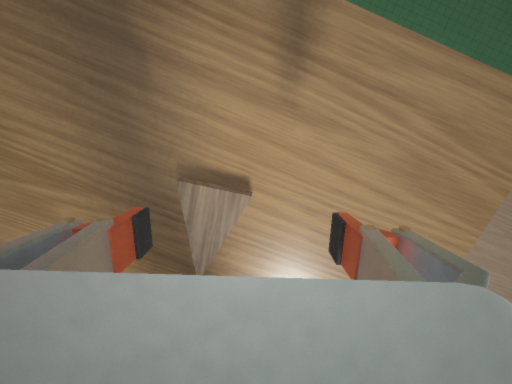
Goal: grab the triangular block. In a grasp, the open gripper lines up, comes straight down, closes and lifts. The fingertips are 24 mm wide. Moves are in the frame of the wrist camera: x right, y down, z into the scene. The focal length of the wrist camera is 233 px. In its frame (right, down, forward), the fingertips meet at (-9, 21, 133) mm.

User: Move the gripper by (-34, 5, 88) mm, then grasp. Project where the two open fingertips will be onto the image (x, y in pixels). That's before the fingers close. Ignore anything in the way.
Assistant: (157, 218) and (264, 220)

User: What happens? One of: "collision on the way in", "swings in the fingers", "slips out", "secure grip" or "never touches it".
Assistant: secure grip

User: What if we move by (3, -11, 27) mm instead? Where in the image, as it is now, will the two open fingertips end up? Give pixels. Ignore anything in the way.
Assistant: (173, 205) and (322, 208)

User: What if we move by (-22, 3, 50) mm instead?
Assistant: (152, 221) and (282, 225)

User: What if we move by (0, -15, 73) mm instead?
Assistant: (188, 198) and (303, 201)

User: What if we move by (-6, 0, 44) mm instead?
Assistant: (169, 218) and (303, 222)

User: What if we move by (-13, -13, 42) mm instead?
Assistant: (158, 201) and (294, 204)

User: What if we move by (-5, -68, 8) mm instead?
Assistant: (148, 112) and (317, 116)

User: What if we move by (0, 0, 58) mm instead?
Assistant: (182, 216) and (307, 219)

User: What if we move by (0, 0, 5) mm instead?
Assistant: (155, 225) and (327, 230)
